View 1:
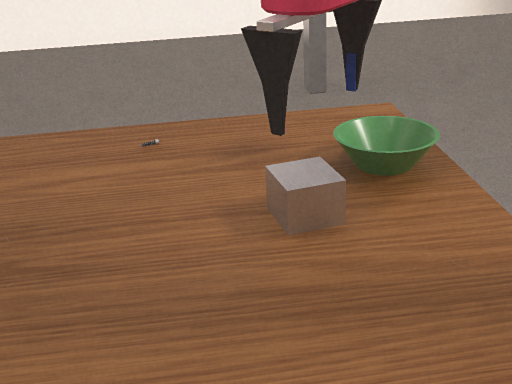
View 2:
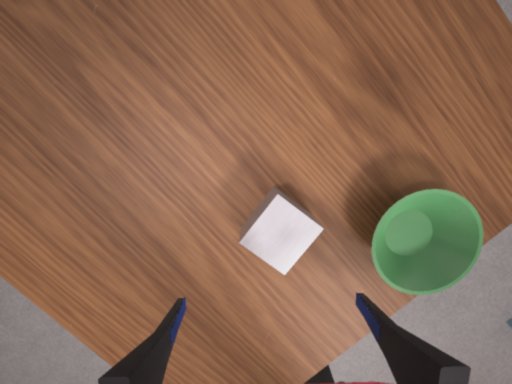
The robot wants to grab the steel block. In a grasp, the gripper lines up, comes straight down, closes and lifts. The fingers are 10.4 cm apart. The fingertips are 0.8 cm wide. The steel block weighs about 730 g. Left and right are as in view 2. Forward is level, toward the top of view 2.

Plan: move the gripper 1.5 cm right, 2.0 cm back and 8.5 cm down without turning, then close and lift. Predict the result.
It slips out as the fingers close.

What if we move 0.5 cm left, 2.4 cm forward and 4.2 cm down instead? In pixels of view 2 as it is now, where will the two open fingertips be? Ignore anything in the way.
(191, 240) and (328, 236)

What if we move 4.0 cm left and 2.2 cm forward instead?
(115, 270) and (291, 266)

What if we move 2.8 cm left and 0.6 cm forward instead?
(138, 295) and (310, 290)

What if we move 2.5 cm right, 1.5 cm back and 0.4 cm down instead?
(227, 319) and (390, 315)

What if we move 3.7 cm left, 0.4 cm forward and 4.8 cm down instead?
(153, 262) and (285, 258)

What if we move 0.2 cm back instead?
(186, 305) and (355, 300)

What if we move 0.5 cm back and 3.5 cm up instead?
(168, 357) and (383, 351)

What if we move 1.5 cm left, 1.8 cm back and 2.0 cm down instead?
(172, 309) and (321, 305)
